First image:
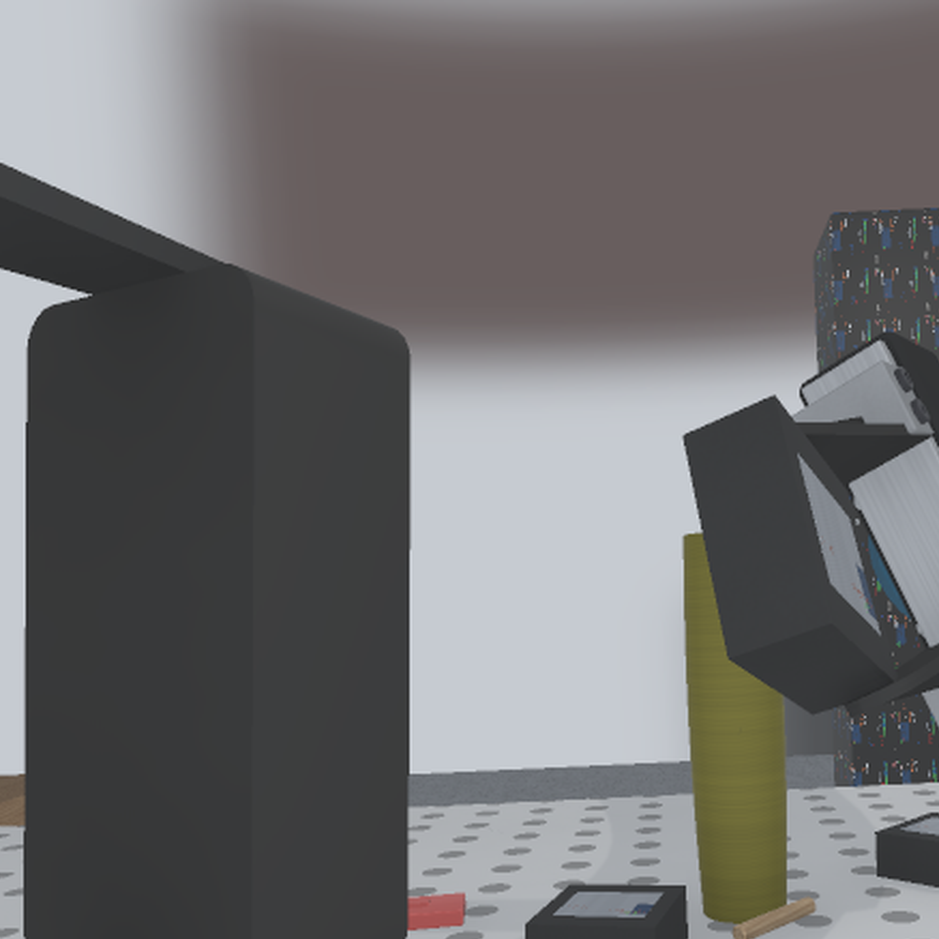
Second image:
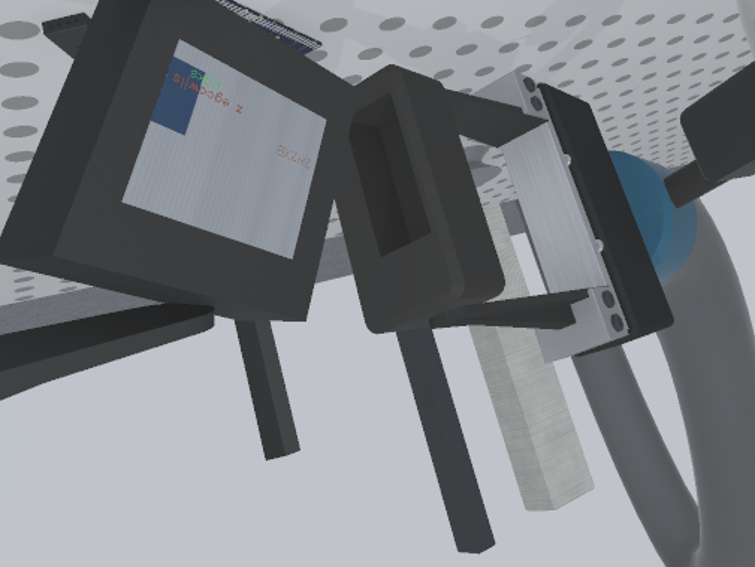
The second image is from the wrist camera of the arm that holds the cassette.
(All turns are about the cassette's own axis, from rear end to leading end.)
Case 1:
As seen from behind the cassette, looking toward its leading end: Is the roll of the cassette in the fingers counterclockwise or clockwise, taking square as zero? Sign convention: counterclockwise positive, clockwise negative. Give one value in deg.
8

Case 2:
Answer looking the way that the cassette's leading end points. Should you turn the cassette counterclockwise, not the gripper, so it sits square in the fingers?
no

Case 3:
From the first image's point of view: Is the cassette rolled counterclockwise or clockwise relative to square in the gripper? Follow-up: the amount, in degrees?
clockwise, 8 degrees

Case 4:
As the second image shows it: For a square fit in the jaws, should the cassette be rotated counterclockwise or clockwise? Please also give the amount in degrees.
clockwise, 8 degrees
